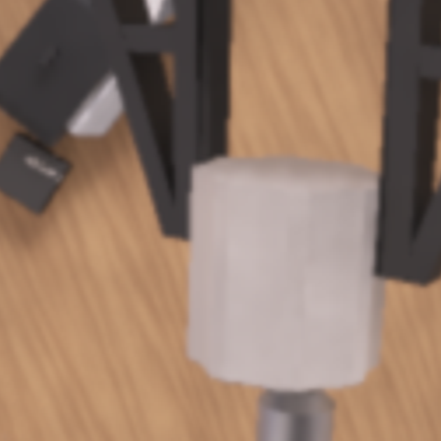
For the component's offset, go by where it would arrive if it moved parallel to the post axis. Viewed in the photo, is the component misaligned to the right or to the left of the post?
Left
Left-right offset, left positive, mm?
1.7 mm
